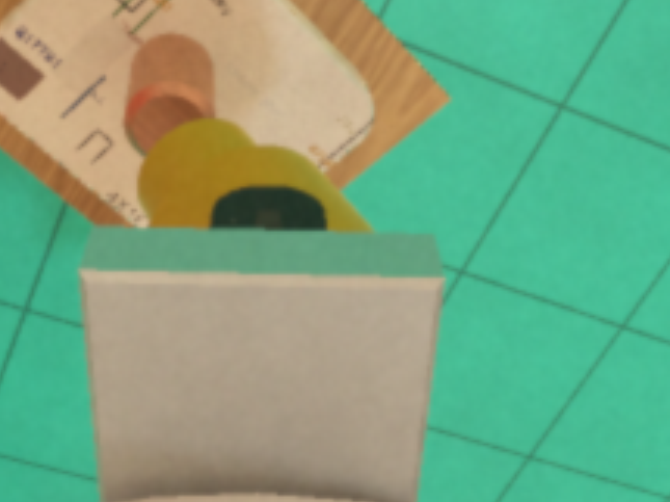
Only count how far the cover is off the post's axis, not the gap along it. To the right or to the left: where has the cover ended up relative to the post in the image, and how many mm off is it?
To the right, 5 mm
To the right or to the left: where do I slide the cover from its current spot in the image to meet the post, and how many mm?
To the left, 5 mm
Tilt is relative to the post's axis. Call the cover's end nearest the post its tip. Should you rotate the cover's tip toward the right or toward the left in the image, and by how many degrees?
Toward the right, 22°
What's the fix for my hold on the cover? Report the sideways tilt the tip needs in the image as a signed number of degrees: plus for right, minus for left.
22°
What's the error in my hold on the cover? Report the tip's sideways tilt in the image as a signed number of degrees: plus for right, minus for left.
-22°
